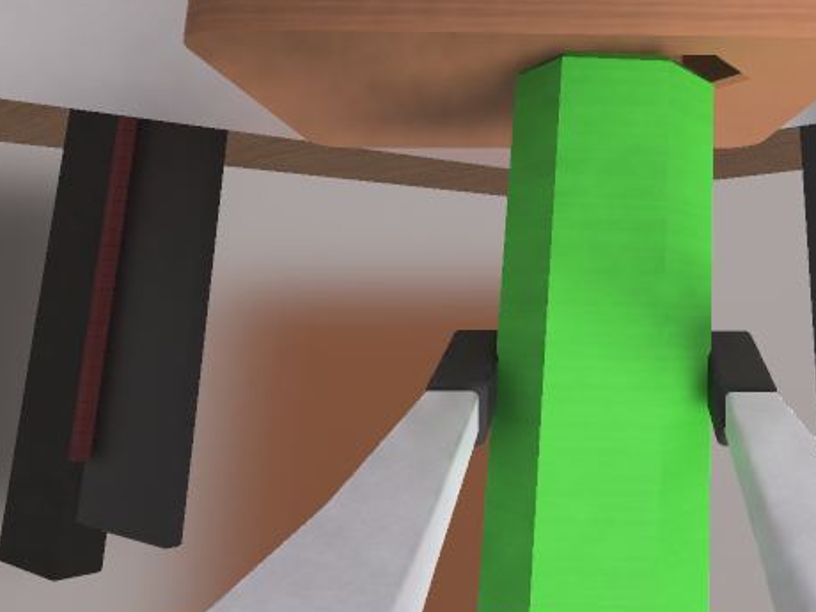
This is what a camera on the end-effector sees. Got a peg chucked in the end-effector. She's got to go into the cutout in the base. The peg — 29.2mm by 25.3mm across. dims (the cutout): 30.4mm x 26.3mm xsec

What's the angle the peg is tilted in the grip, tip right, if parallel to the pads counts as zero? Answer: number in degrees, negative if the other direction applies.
+2
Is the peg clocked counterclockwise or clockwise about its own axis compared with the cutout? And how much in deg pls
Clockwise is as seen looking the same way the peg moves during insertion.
Counterclockwise, 4°
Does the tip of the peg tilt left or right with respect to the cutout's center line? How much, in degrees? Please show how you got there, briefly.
Tip at (615, 73)
50 mm back along its center line: (600, 439)
If it were straight, that would be at (618, 439)
The difference has a component of 18.5 px left
At about 7.54 px/mm, that's 18.5 / 7.54 = 2.5 mm
Its rear end leans asin(2.5 / 50) = 3° that way, so its tip points right
=> Right, 3°
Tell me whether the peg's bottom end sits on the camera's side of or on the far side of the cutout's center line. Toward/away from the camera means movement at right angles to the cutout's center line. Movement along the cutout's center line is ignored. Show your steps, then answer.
Tip at (615, 73), cutout at (647, 78)
Gap along the axis ≈ 0.8 mm
Pushed straight in, it lands at (615, 67)
Its miss has a component of 10.7 px towards the camera
Scale that way ≈ 1.58 px/mm
Offset = 10.7 / 1.58 = 6.8 mm
=> Camera's side
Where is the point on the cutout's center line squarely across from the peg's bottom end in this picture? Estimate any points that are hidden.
(647, 83)
